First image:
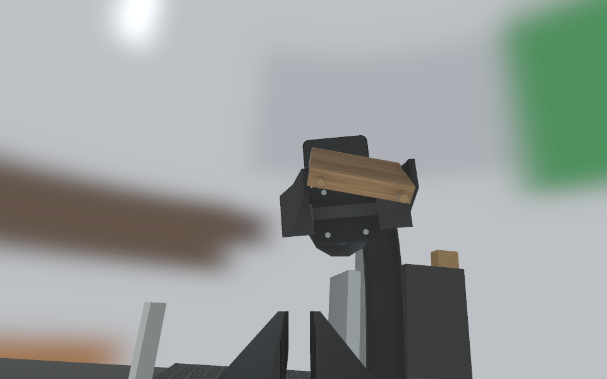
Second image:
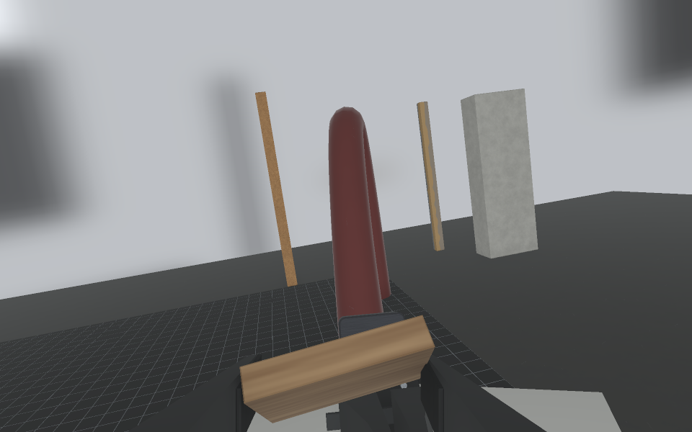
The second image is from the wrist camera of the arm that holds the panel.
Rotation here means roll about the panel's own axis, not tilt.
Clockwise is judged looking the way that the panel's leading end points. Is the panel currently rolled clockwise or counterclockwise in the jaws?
Counterclockwise
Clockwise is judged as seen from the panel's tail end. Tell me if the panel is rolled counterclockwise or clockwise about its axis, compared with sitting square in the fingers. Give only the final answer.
Counterclockwise
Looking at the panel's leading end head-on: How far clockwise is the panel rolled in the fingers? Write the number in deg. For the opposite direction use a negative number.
+15.2
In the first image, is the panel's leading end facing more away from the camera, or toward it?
Toward
